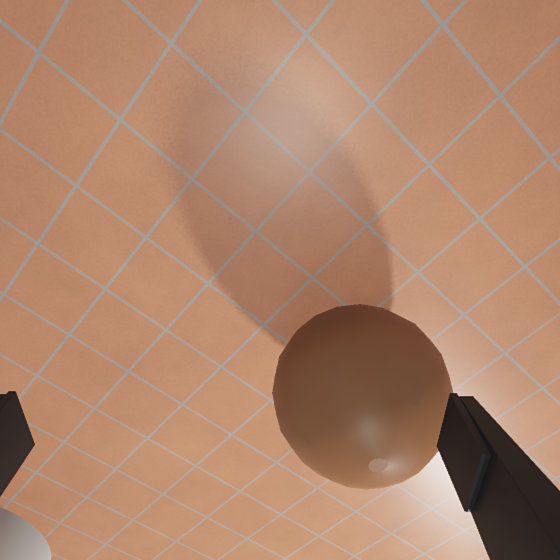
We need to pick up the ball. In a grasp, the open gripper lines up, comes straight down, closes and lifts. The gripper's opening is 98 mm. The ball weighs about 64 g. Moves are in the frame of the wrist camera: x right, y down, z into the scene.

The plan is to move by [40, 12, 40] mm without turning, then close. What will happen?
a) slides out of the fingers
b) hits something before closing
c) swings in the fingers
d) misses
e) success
e
